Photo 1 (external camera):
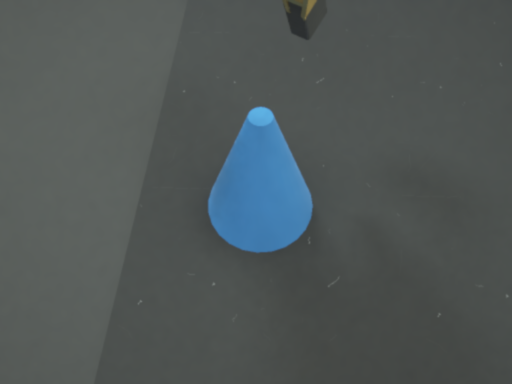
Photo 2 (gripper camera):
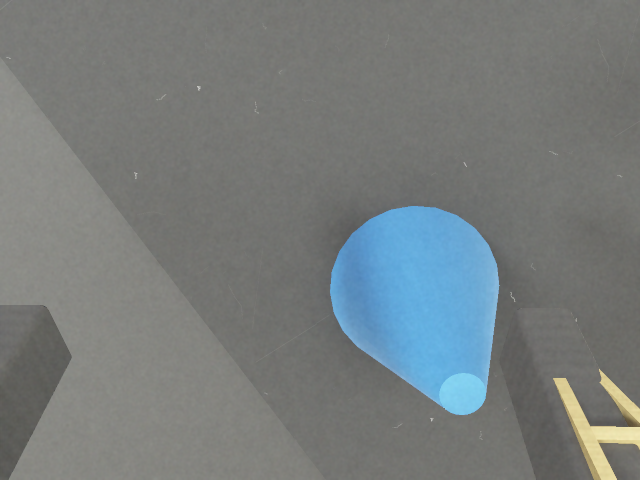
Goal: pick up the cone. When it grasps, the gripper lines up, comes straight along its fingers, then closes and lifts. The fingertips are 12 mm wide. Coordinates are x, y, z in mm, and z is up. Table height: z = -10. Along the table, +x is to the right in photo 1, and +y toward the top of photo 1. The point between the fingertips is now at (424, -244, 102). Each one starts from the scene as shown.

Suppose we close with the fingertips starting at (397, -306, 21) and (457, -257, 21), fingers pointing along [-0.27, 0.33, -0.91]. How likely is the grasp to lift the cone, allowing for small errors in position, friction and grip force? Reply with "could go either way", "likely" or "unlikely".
could go either way

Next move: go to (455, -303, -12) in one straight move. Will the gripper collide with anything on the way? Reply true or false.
true

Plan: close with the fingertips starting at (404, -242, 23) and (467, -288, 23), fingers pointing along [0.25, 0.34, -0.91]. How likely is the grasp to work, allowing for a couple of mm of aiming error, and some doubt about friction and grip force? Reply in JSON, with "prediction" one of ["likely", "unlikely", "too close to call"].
{"prediction": "unlikely"}

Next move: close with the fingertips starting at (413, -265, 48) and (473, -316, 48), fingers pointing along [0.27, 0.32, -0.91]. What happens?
It's held firmly, and lifts cleanly.

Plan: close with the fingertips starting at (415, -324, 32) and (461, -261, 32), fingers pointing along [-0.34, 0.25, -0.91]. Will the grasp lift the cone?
Yes.

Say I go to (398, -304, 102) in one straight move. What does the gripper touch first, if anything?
Nothing

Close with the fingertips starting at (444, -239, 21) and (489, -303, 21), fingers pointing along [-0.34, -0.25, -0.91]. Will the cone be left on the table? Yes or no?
Yes

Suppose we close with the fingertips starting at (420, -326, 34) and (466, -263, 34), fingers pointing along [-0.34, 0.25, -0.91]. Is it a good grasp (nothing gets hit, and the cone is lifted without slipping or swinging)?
Yes.

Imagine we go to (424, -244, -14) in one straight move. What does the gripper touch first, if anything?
The cone

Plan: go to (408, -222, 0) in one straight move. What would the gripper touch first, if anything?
The cone

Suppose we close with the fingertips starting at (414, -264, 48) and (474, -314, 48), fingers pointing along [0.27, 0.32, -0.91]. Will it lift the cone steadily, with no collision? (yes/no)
yes
